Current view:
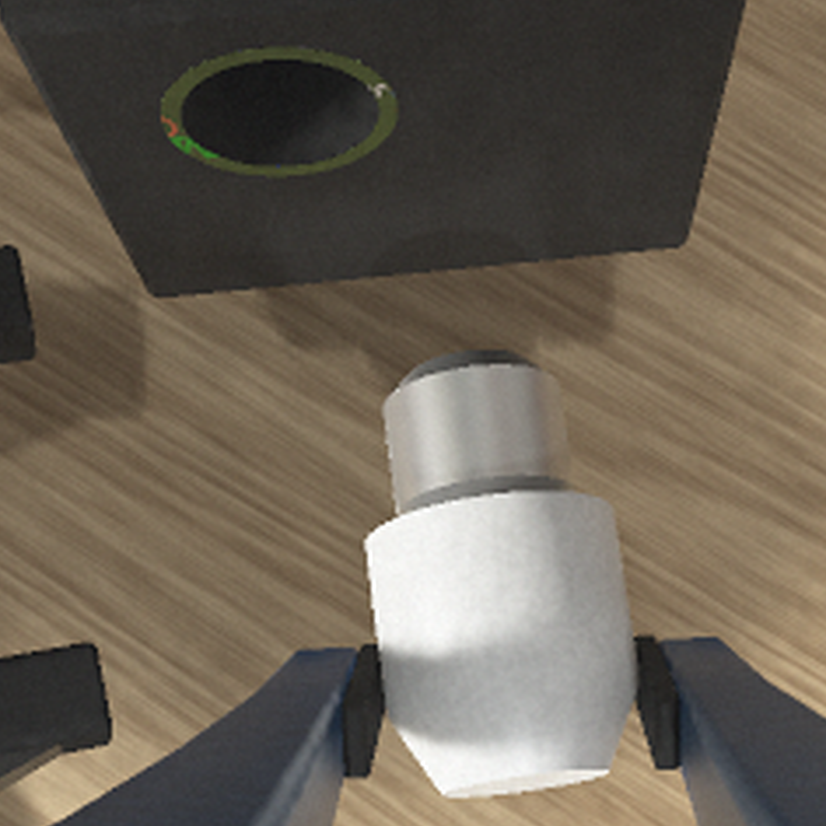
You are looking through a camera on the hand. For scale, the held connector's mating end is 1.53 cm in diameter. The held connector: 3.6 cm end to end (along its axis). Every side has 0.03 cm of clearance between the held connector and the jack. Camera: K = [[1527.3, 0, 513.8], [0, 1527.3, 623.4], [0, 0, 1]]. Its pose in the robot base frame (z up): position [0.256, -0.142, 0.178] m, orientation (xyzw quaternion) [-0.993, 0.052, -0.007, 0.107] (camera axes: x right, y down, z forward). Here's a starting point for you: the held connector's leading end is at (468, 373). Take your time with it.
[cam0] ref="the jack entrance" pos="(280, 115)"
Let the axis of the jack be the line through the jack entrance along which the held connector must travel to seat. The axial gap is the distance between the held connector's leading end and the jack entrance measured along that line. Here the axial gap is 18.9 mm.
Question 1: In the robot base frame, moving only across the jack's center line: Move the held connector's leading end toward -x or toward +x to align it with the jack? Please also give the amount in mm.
-x, 13.0 mm
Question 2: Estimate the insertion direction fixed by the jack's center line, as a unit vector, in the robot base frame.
[0.00, 1.00, 0.00]
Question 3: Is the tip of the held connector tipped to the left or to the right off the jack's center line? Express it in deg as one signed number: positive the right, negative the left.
-2
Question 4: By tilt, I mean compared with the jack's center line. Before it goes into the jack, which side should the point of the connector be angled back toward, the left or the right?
It should be angled back toward the right.
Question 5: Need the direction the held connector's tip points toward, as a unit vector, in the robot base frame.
[-0.03, 1.00, 0.01]
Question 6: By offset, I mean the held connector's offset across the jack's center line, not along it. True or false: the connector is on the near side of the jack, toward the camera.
False
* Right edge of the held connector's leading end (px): (529, 366)
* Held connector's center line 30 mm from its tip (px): (516, 716)
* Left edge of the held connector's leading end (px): (406, 381)
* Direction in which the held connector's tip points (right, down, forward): [-0.14, -0.97, 0.20]
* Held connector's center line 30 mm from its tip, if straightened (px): (504, 717)
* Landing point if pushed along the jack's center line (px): (447, 173)
